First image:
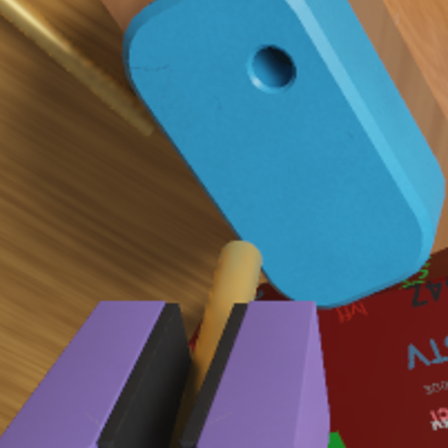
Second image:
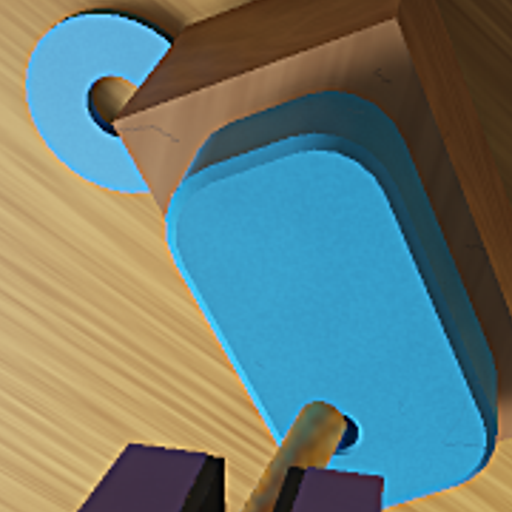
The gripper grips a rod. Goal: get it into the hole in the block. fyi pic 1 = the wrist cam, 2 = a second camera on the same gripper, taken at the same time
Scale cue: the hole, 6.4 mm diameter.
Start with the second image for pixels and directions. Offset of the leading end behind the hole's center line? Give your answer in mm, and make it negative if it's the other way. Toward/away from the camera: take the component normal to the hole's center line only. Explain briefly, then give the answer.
The second image: leading end at (321, 422), hole at (337, 433)
The first image: leading end at (241, 258), hole at (271, 69)
Let g be the gap along the axis, d the offset away from the second image's camera, and s the offset to the right in the second image
s ≈ -2.3 mm
In the second image it looks -0.9 mm out along the axis: 0.53 g + 0.85 d + 0.01 s = -0.9
In the first image it looks 23.8 mm out along the axis: 0.41 g - 0.76 d + 0.5 s = 23.8
Solving: g = 27.3 mm, d = -18.1 mm
=> -18.1

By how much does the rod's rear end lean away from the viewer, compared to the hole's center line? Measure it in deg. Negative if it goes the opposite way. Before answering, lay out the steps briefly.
Leading end at (321, 422)
10 mm back along its center line: (301, 460)
If it were straight, that would be at (312, 466)
The difference has a component of 2.8 px toward the viewer
At about 7.13 px/mm, that's 2.8 / 7.13 = 0.4 mm
Its rear end leans asin(0.4 / 10) = 2° that way, so its leading end points away from the viewer
=> -2

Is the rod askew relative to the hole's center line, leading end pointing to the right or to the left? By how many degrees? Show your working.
Leading end at (321, 422)
10 mm back along its center line: (301, 460)
If it were straight, that would be at (312, 466)
The difference has a component of 12.6 px to the left
At about 8.79 px/mm, that's 12.6 / 8.79 = 1.4 mm
Its rear end leans asin(1.4 / 10) = 8° that way, so its leading end points to the right
=> right, 8°

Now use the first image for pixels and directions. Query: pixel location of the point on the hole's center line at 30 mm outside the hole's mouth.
(215, 145)

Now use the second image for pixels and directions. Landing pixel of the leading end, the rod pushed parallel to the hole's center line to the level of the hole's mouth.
(342, 324)

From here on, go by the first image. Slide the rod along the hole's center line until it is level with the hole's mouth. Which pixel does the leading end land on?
(285, 178)
